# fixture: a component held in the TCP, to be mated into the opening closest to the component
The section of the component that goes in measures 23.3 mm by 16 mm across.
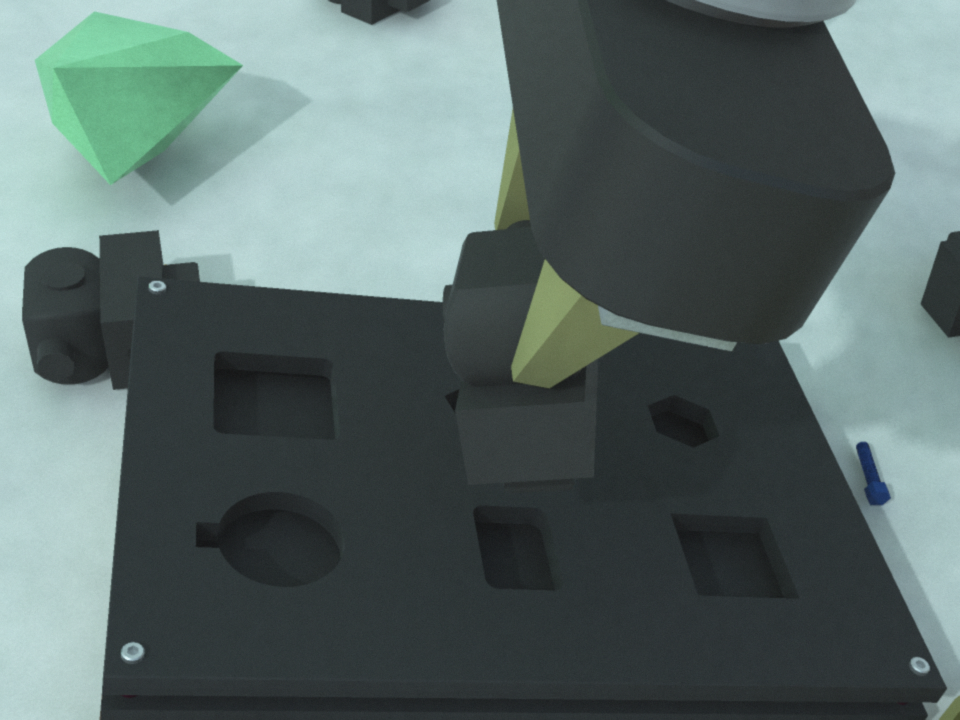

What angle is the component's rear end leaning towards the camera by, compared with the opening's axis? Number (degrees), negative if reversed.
-4
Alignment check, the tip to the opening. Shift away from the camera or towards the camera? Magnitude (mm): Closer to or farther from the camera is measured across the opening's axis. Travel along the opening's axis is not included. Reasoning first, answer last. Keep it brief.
Tip at (542, 463), opening at (517, 546)
Gap along the axis ≈ 25.8 mm
Pushed straight in, it lands at (517, 539)
Its miss has a component of 7.1 px away from the camera
Scale that way ≈ 2.98 px/mm
Offset = 7.1 / 2.98 = 2.4 mm
=> towards, 2.4 mm
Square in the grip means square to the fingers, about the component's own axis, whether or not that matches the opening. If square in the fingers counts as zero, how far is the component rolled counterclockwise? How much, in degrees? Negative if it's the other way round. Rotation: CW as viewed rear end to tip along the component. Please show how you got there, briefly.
Across its tip, its midline runs from (509, 465) to (575, 461)
Square in the fingers, that would run from (509, 467) to (575, 458)
So it's rolled about 7° clockwise
=> -7
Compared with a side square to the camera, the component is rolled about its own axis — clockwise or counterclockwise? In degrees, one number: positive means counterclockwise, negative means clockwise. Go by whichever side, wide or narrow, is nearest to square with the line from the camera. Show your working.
Across its tip, its midline runs from (509, 465) to (575, 461)
Square to the camera, that would run from (509, 467) to (575, 458)
So it's rolled about 8° clockwise
=> -8
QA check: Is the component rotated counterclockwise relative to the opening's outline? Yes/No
No
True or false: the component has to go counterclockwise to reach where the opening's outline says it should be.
True.
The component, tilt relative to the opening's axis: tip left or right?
right
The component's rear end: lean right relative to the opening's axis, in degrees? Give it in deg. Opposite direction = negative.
-22
